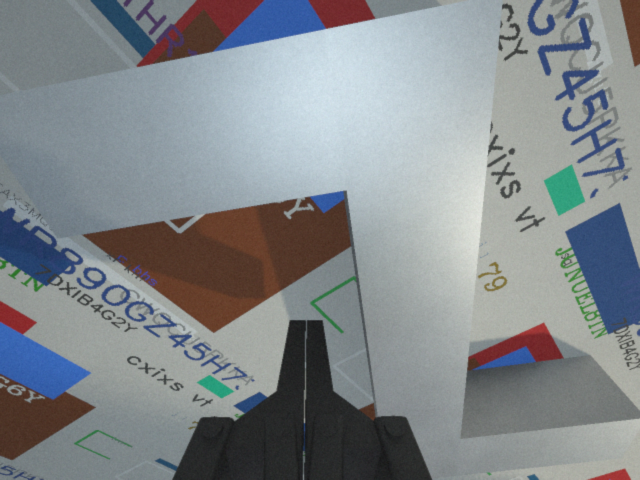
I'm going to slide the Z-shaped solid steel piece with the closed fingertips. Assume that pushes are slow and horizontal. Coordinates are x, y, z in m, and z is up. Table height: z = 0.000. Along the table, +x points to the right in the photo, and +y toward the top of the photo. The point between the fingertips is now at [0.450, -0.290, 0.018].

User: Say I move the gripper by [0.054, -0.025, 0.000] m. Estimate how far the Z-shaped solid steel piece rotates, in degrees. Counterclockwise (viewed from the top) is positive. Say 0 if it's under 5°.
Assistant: 7

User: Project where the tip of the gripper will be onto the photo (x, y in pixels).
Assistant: [451, 382]

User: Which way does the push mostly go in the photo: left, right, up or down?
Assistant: right
